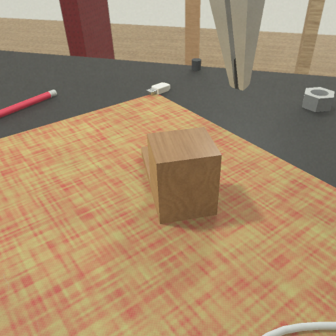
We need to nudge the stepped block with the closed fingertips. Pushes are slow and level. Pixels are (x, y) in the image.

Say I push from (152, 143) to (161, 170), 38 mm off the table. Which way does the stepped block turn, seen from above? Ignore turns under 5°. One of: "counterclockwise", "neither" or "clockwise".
counterclockwise
